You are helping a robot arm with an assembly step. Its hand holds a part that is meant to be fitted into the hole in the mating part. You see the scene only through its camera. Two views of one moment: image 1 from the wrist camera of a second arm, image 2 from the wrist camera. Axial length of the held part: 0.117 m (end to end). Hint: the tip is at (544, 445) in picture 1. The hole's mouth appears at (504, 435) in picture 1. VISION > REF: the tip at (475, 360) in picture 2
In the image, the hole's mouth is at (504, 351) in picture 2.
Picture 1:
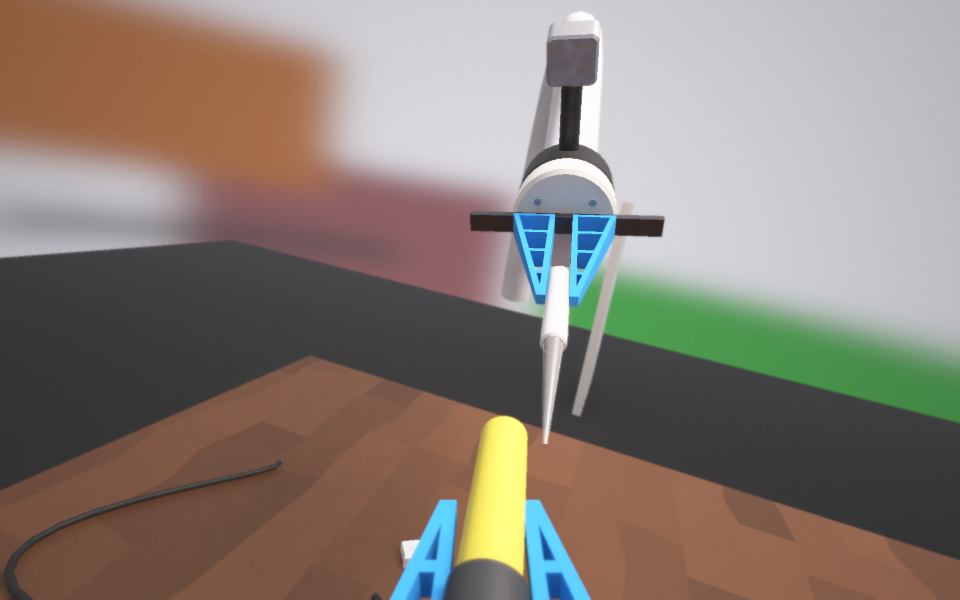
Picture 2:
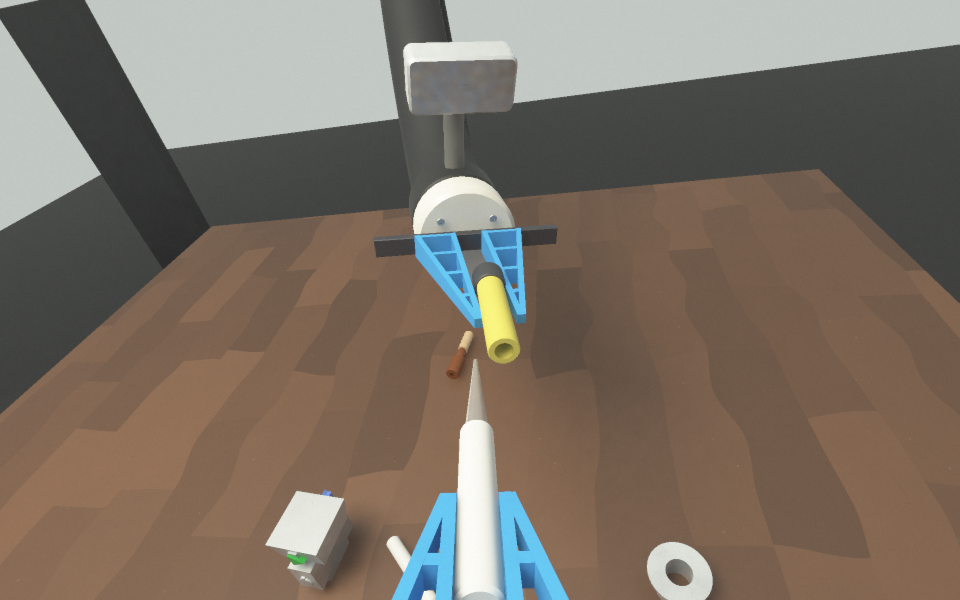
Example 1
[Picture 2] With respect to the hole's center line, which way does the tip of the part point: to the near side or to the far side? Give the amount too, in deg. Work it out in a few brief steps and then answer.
If it were straight, the part would be seen about 38° from end-on
It's seen about 25° from end-on
Its rear end leans 38 - 25 = 13° to the near side, so its tip points to the far side
So: Far side, 13°
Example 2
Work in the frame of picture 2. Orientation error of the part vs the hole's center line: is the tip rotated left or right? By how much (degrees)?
Right, 2°
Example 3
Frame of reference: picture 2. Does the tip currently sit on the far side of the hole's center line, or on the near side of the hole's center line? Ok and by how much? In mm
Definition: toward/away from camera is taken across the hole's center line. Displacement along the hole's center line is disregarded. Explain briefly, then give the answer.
Picture 2: tip at (475, 360), hole at (504, 351)
Picture 1: tip at (544, 445), hole at (504, 435)
Let g be the gap along the axis, d the offset away from picture 2's camera, and s the offset to the right in picture 2
s ≈ -12.9 mm
In picture 2 it looks 1.4 mm out along the axis: 0.61 g + 0.79 d + 0.04 s = 1.4
In picture 1 it looks -1.2 mm out along the axis: 0.55 g - 0.84 d + 0.05 s = -1.2
Solving: g = 1.2 mm, d = 1.5 mm
So: Far side, 1.5 mm
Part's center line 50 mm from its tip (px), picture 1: (552, 351)
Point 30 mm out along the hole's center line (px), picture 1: (509, 390)
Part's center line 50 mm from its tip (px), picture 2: (476, 425)
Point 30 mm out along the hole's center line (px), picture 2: (514, 398)
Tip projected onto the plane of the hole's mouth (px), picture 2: (475, 358)
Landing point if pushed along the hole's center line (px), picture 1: (544, 447)
